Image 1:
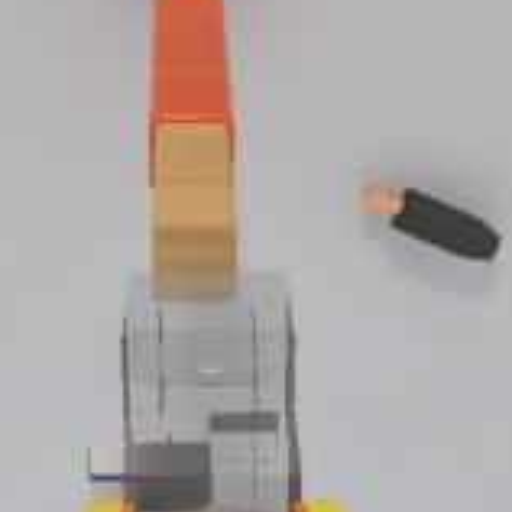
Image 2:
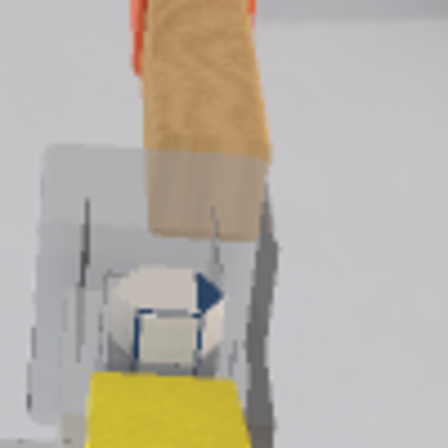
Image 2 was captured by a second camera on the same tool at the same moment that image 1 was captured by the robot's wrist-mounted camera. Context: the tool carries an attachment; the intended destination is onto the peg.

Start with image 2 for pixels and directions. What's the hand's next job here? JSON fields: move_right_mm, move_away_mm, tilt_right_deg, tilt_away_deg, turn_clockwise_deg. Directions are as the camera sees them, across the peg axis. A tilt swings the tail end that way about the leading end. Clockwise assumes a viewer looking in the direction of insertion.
{"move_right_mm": 7.8, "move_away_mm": -0.5, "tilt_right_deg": 0, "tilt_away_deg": 0, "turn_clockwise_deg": 1}
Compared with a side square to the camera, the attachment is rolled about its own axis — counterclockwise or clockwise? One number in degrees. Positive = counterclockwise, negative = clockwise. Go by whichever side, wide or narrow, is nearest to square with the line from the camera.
-7
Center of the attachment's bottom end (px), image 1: (206, 342)
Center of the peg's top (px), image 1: (194, 265)
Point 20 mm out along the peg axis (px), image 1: (195, 322)
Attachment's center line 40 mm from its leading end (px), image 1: (211, 481)
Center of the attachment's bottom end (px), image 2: (146, 247)
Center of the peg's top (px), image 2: (209, 189)
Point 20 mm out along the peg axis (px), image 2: (217, 270)
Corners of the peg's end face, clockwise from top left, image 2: (158, 132), (273, 142), (258, 244), (146, 235)
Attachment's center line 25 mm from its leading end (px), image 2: (151, 360)
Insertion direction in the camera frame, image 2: [0.00, -0.54, 0.84]
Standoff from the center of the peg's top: 12.4 mm
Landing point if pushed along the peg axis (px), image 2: (144, 198)
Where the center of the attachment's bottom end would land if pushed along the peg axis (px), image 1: (205, 306)
